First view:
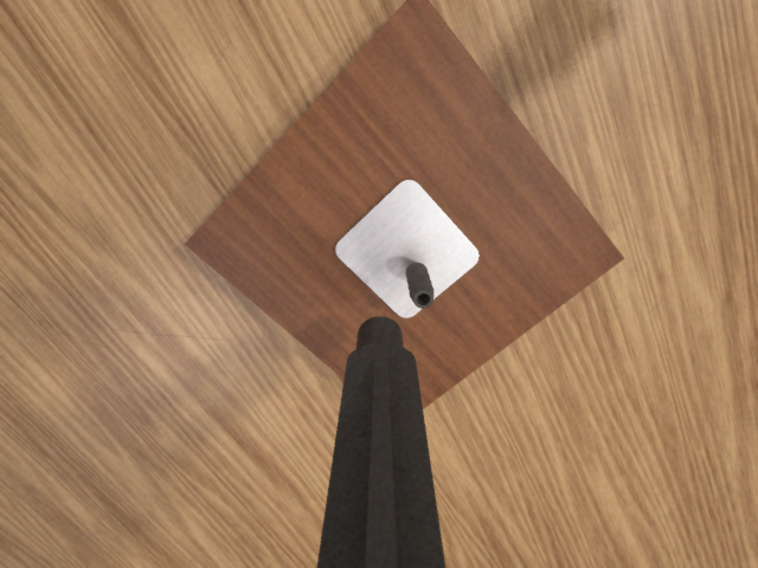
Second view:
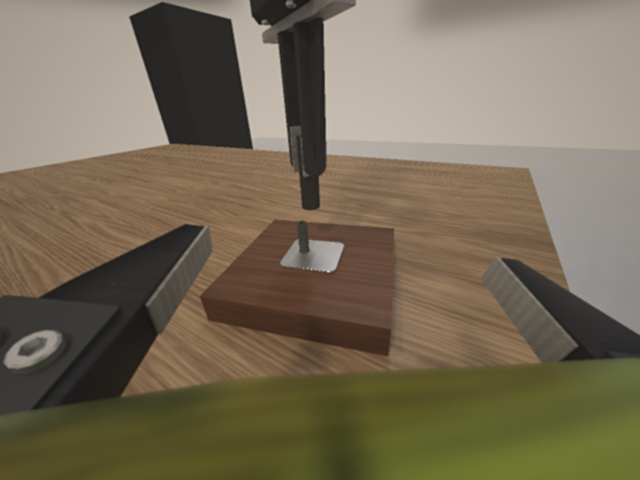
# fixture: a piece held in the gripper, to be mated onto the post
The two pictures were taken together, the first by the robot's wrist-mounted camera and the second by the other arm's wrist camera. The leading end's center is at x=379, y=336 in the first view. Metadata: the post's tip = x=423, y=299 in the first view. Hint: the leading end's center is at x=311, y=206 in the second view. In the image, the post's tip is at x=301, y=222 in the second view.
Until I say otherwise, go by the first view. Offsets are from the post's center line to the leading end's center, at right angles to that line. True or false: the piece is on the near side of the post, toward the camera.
False
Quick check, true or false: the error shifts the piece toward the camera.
False
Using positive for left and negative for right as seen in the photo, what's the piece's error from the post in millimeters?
+15.0 mm
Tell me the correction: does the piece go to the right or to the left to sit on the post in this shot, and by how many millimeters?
To the right, 15.0 millimeters
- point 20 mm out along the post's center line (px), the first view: x=431, y=329
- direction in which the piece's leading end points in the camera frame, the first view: [0.00, -0.39, 0.92]
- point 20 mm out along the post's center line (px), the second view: x=299, y=196
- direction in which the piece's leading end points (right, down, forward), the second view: [0.05, 0.88, 0.47]
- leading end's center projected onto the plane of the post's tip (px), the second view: x=311, y=213
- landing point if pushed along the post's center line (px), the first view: x=379, y=328
